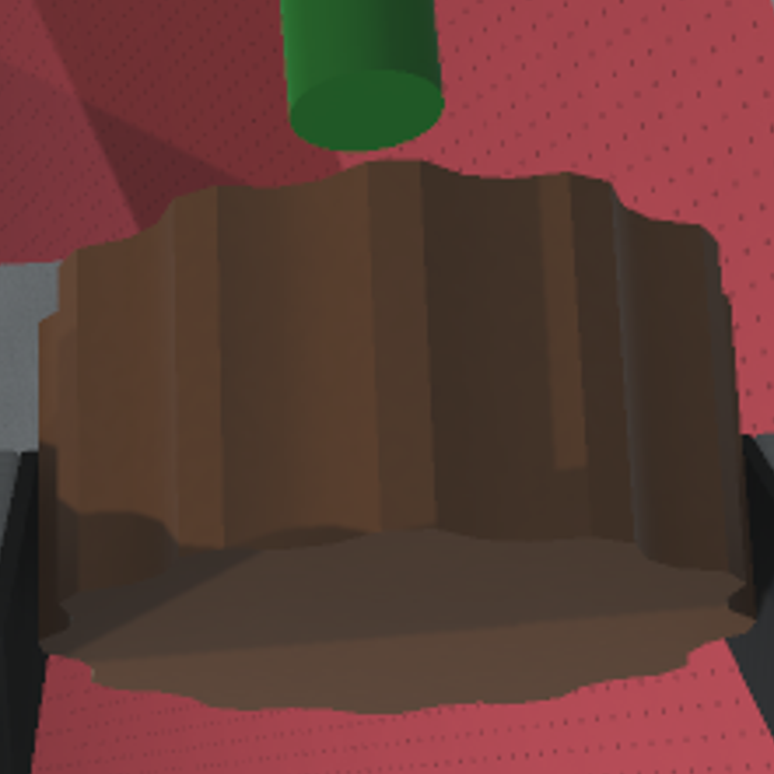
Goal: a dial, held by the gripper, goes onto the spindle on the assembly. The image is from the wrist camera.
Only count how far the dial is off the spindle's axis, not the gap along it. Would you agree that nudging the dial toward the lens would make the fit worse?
No
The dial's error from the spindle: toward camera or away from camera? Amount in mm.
Away from camera, 2.0 mm.
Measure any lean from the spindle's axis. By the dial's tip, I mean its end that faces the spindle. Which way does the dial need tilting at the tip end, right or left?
Left
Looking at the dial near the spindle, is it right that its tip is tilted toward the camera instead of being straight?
Yes
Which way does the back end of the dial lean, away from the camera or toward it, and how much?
Away from the camera, 2 degrees.
